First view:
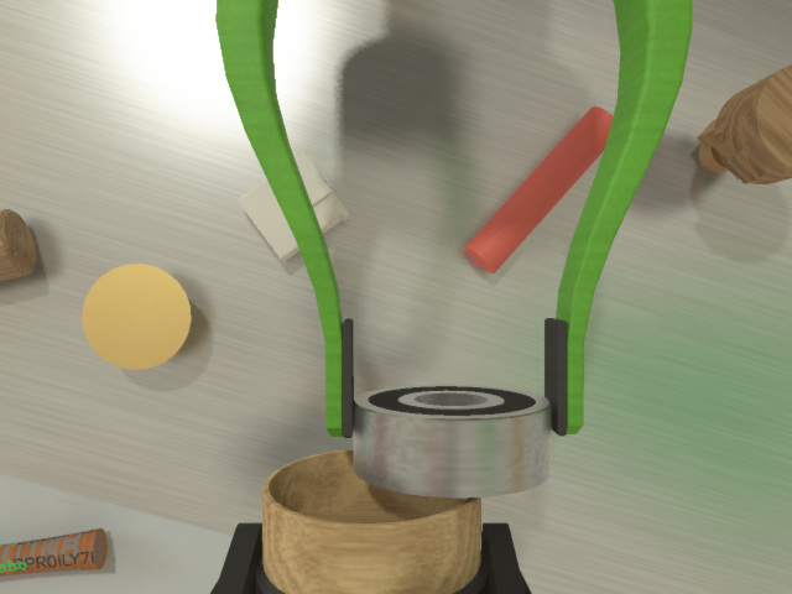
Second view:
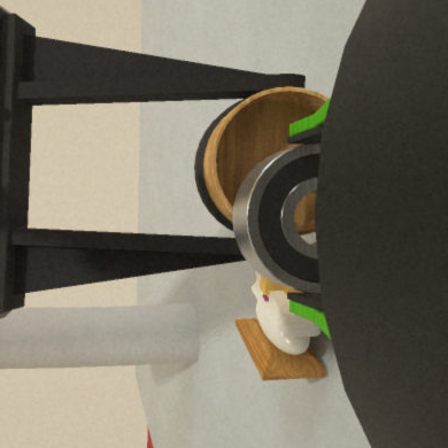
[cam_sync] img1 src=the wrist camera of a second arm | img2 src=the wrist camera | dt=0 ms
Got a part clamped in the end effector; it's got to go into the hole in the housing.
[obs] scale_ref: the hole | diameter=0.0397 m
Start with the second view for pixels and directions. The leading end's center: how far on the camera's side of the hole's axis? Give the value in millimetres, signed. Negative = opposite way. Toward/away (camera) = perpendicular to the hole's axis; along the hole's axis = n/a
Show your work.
The second view: leading end at [303, 218], hole at [287, 161]
The first view: leading end at [451, 466], hole at [372, 480]
Let g be the gap along the axis, d the offset away from the second view's camera, and s the offset downward in the second view
s ≈ 16.2 mm
In the second view it looks -0.8 mm out along the axis: 0.29 g + 0.95 d - 0.15 s = -0.8
In the first view it looks 2.5 mm out along the axis: 0.94 g + 0.34 d + 0.05 s = 2.5
Solving: g = 1.3 mm, d = 1.3 mm
Answer: -1.3
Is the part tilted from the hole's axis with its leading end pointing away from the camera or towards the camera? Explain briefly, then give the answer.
Leading end at [303, 218]
10 mm back along its center line: [317, 218]
If it were straight, that would be at [315, 218]
The difference has a component of 2.3 px away from the camera
At about 3.92 px/mm, that's 2.3 / 3.92 = 0.6 mm
Its tail end leans asin(0.6 / 10) = 3° that way, so its leading end points towards the camera
Answer: Towards
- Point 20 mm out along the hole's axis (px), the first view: [372, 379]
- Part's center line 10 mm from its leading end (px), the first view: [451, 417]
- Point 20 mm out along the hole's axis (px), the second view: [311, 154]
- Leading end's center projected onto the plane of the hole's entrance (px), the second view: [301, 218]
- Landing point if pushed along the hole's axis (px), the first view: [451, 473]
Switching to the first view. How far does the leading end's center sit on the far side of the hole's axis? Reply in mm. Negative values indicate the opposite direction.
4.7
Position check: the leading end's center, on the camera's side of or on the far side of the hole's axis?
Far side
